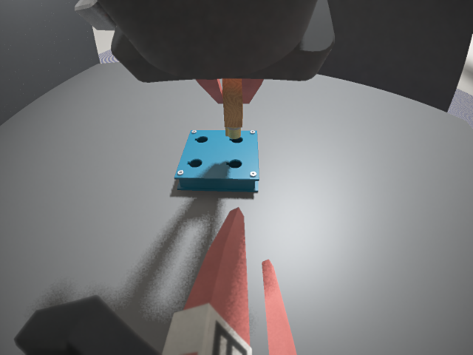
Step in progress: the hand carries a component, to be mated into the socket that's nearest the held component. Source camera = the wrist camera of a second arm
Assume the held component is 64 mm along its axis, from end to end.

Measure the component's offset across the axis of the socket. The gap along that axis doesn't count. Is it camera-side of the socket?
No.
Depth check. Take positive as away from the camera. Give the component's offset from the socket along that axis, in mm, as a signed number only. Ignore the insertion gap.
+11.1
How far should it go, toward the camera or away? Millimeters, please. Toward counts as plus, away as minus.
+11.1 mm
